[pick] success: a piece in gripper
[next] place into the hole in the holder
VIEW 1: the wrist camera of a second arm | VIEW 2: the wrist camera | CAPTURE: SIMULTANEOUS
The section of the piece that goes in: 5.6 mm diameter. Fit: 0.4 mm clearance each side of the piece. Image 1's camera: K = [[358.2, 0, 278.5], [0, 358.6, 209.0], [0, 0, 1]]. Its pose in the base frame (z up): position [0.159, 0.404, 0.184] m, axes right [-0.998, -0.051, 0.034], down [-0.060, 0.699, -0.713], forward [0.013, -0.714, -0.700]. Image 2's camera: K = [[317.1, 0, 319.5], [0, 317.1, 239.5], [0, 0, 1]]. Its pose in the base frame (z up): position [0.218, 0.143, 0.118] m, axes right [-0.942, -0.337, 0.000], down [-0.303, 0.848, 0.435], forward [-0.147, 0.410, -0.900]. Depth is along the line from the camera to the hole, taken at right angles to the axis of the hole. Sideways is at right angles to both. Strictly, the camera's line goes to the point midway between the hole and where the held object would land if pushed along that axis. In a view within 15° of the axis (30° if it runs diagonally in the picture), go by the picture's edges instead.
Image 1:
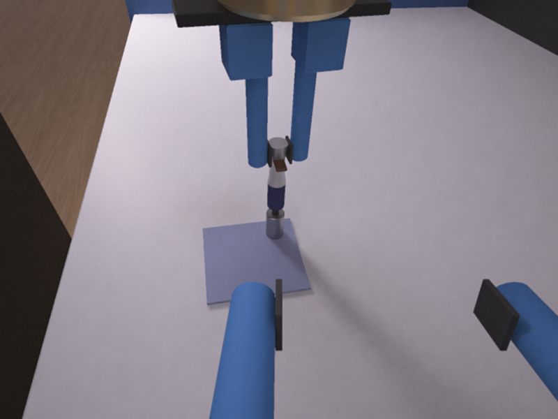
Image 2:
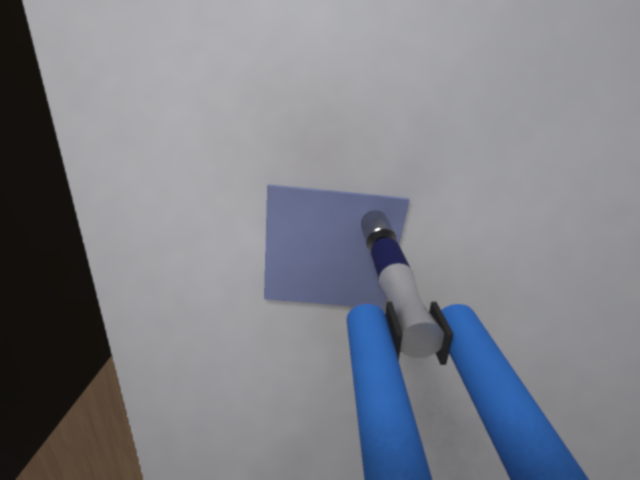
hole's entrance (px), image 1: [275, 212]
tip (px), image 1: [275, 212]
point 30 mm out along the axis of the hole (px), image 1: [276, 184]
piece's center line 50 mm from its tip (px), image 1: [277, 163]
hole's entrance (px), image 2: [381, 242]
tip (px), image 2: [382, 242]
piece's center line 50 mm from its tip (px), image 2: [407, 305]
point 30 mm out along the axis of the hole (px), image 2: [394, 274]
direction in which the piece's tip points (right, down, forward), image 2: [0.00, -0.43, 0.90]
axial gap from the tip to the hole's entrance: 0.2 mm
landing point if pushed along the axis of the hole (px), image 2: [381, 242]
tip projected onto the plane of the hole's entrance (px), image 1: [275, 212]

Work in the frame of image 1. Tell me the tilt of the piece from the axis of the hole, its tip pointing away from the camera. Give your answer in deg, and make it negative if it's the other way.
0

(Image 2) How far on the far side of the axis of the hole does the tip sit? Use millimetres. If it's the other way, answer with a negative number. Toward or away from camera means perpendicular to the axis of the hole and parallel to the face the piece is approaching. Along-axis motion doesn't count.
0.1
